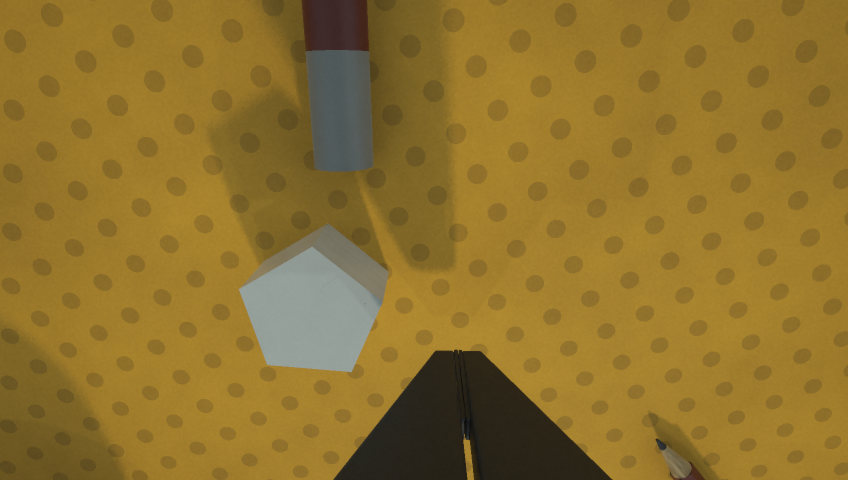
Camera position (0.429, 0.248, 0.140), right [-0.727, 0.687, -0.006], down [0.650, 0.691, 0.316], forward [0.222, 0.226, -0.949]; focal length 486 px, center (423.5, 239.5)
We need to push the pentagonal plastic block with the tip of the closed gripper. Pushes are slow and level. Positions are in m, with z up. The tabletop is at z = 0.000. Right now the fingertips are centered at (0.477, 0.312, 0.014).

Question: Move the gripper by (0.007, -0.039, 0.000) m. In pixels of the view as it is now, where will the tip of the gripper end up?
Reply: (347, 286)

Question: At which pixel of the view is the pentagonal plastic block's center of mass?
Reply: (318, 299)

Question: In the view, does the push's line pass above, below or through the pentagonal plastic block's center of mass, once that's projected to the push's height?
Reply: Above it

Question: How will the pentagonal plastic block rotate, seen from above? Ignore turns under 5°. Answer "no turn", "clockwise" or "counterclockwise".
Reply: counterclockwise
